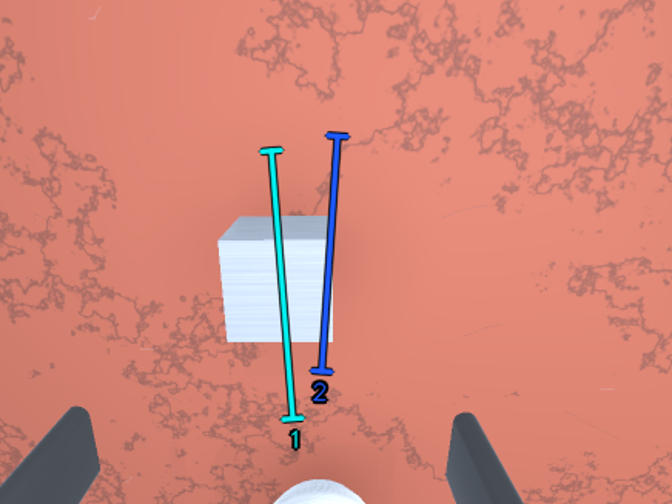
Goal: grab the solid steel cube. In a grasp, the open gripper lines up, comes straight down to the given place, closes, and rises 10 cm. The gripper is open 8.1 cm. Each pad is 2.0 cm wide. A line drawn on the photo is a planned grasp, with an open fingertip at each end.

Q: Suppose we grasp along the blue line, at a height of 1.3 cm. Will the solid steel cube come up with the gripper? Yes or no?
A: Yes
